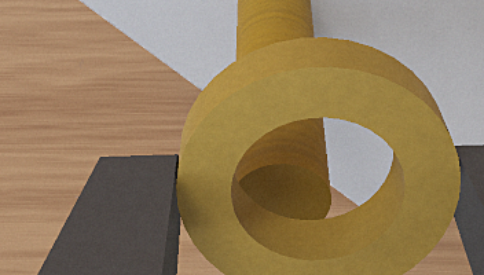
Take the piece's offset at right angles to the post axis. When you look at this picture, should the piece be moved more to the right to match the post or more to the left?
left
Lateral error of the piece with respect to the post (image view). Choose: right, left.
Right
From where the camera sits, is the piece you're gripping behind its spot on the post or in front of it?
In front
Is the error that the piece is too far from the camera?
No
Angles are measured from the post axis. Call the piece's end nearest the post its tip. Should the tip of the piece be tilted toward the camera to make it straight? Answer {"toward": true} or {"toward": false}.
{"toward": true}
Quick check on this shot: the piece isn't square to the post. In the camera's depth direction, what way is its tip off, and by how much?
Away from the camera, 8°
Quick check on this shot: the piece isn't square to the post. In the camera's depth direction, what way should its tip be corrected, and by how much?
Toward the camera, 8°
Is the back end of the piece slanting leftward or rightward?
It slants rightward.
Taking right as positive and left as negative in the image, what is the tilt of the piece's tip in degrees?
-2°
